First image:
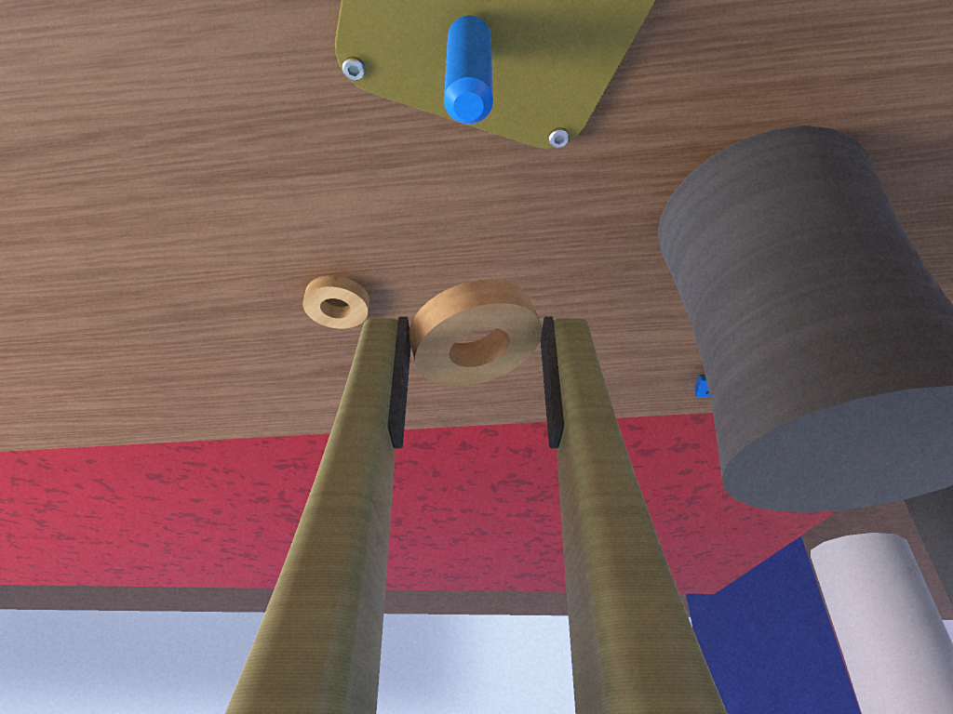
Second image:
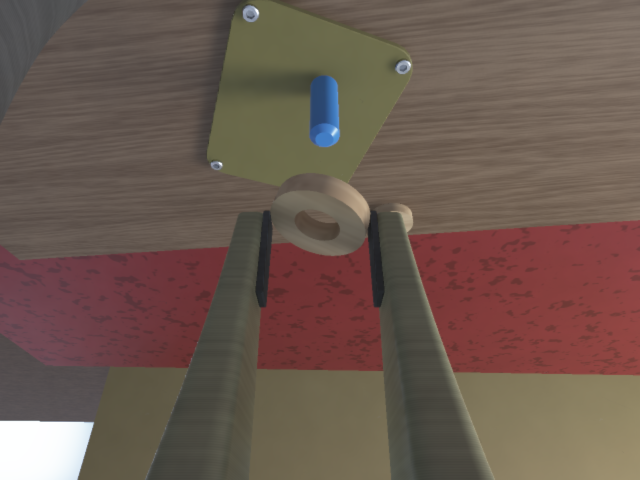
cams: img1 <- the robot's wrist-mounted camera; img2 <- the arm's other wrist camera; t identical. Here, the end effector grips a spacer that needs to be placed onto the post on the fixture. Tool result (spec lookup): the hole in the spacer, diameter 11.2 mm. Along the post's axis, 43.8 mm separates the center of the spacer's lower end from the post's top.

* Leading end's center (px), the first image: (471, 323)
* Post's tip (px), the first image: (468, 106)
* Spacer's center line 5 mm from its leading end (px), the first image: (478, 344)
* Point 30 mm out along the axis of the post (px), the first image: (467, 201)
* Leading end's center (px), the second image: (323, 208)
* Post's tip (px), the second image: (324, 139)
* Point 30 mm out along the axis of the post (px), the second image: (325, 208)
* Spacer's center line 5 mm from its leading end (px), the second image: (317, 223)
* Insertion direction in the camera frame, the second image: [0.00, -0.81, 0.58]
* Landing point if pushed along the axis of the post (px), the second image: (322, 97)
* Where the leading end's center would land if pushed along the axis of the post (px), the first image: (472, 175)
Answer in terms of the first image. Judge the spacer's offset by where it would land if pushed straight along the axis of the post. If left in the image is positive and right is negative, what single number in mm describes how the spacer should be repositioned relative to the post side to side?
+0.9 mm
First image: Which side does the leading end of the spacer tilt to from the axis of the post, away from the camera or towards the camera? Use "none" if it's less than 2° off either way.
none
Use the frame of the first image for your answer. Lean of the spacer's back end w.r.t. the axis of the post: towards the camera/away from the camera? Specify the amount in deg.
0.7° away
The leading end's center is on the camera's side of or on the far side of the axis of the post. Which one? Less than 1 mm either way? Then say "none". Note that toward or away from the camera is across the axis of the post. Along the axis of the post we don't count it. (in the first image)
Far side
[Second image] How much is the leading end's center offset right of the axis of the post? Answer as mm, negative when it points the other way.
-0.4
